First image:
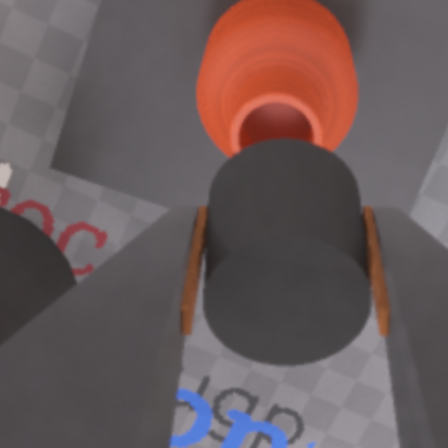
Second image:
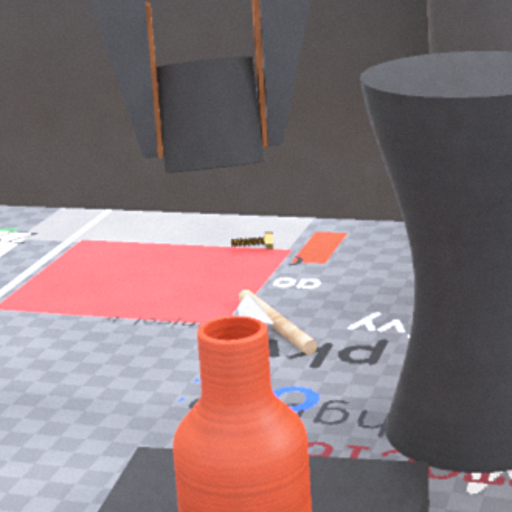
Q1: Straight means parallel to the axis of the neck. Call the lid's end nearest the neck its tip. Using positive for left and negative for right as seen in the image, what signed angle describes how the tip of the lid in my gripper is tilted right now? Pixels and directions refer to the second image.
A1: -2.3°
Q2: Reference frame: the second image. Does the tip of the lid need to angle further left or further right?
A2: Further left
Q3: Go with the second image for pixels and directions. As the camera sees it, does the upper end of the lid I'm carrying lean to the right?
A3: No
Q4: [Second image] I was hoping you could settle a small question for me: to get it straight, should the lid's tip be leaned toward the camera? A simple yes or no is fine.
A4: No
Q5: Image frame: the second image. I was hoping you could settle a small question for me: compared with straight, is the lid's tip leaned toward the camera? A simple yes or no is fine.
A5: Yes
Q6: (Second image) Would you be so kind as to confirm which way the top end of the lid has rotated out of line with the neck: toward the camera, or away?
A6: Away
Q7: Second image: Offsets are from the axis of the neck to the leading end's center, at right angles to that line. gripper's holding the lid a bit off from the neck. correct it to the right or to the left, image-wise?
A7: to the right
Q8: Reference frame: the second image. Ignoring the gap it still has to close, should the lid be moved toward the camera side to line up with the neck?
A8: No
